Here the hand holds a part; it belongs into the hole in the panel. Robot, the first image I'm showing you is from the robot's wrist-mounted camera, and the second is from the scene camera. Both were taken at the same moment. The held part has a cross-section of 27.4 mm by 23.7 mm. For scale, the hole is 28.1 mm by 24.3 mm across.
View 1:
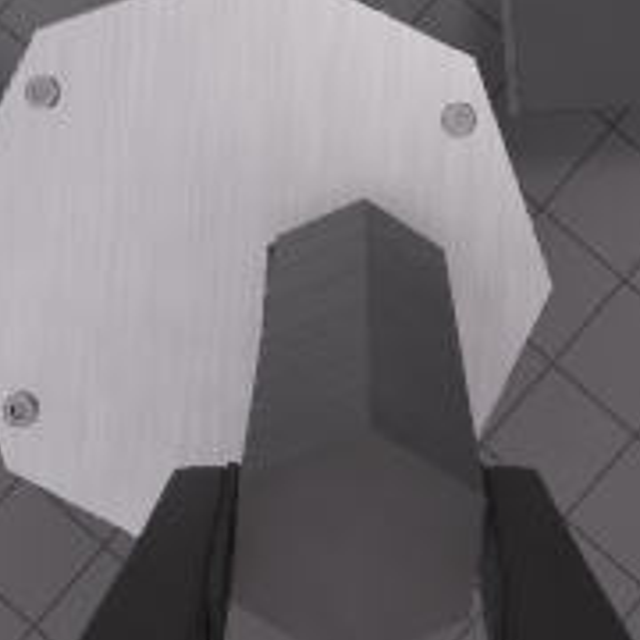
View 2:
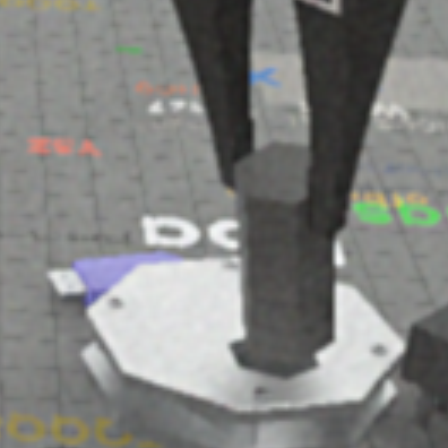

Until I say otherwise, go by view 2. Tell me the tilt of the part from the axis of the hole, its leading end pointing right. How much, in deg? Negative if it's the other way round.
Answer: 8
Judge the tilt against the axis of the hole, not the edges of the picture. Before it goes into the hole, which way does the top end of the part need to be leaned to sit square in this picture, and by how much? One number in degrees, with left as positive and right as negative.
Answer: -8°
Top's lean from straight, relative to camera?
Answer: 15° toward the camera.
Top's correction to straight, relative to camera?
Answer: 15° away from the camera.
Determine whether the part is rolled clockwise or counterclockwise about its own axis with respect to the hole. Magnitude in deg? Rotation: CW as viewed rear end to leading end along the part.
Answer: 2° clockwise
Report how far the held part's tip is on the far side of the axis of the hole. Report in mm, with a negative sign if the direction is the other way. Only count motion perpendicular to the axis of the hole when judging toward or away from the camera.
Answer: 1.1
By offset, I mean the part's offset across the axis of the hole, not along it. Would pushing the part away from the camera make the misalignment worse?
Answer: Yes
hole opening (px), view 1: [346, 298]
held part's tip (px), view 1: [356, 287]
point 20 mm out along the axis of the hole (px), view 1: [339, 322]
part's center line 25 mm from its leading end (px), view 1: [356, 376]
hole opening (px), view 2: [273, 354]
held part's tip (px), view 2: [288, 333]
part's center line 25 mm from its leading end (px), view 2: [286, 267]
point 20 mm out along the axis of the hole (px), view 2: [284, 293]
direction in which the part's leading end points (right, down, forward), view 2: [0.20, 0.69, 0.70]
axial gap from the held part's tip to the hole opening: 6.8 mm
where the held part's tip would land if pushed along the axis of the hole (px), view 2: [284, 354]
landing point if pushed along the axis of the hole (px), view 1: [358, 280]
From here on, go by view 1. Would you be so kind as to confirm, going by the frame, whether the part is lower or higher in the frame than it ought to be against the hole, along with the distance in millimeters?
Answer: Higher, 2.7 mm
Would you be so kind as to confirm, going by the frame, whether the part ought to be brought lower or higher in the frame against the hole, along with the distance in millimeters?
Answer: Lower, 2.7 mm
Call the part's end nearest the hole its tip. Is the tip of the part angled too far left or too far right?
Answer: Too far left
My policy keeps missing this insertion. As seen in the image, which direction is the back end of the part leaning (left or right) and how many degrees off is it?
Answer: Right, 2 degrees
